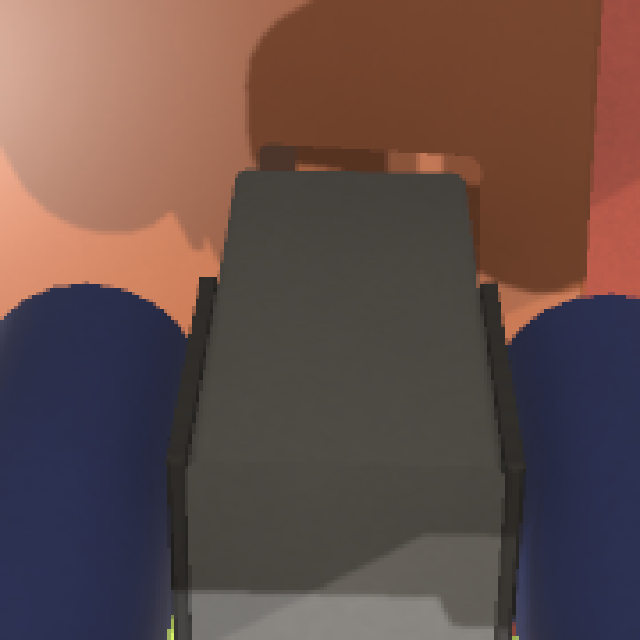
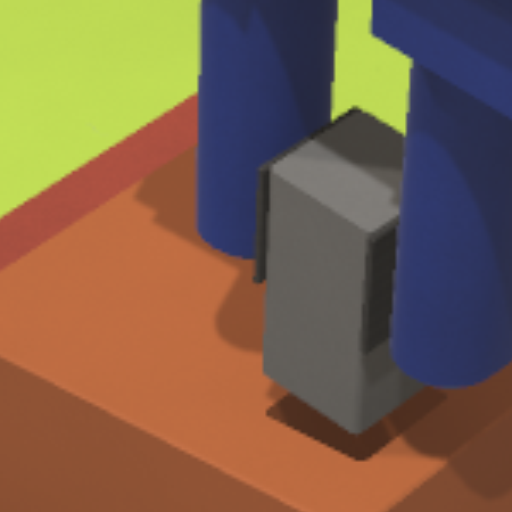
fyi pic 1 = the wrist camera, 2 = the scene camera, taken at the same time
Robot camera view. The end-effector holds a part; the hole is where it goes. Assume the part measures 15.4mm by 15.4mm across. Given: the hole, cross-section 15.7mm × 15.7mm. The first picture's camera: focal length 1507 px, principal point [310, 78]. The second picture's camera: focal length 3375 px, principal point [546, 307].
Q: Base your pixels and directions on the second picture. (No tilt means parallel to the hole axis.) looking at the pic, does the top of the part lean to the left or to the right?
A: right

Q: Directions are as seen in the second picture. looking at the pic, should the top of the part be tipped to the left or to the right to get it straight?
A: left

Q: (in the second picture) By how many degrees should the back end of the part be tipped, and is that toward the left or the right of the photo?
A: 6°, toward the left.

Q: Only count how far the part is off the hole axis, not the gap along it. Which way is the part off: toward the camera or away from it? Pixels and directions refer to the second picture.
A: Away from the camera, 1 mm.

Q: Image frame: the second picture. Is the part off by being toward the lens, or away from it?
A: Away from the lens, 1 mm.

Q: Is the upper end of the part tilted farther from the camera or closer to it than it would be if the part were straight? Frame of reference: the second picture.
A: closer

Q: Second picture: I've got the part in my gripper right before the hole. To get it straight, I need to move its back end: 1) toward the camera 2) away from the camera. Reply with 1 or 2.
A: 2

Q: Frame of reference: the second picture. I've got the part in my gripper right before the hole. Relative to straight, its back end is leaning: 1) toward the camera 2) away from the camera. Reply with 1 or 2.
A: 1
